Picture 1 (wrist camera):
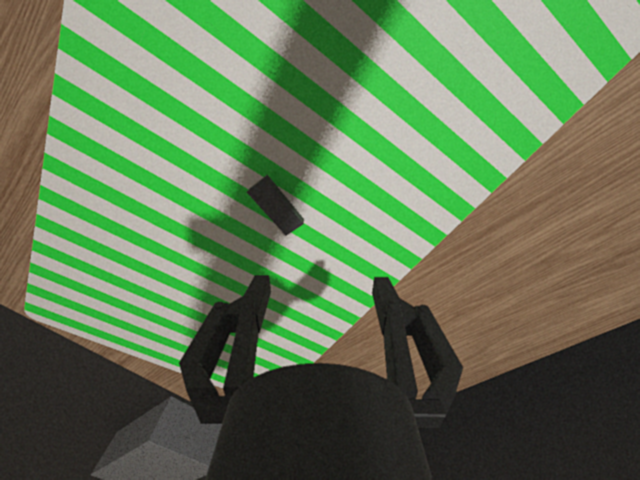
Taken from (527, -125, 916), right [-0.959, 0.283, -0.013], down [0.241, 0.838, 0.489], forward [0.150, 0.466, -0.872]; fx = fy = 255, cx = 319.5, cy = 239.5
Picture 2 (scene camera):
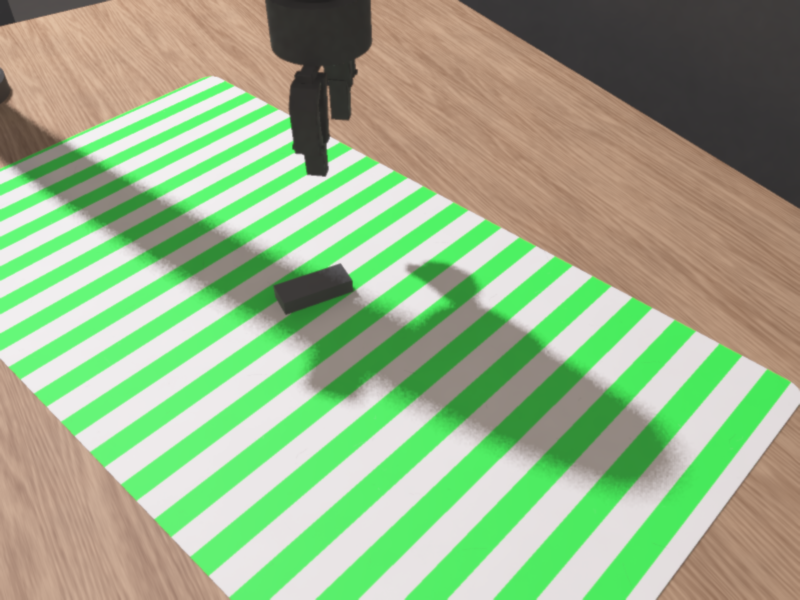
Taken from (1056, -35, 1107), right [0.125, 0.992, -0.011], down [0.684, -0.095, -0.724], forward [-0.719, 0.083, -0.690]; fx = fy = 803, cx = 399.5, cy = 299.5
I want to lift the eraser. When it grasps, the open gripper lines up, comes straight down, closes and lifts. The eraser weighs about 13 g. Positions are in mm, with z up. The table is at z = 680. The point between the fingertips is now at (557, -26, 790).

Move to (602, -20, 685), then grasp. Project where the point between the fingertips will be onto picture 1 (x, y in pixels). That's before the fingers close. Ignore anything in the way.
(281, 232)

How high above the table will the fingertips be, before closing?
5 mm

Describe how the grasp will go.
It slips out as the fingers close.
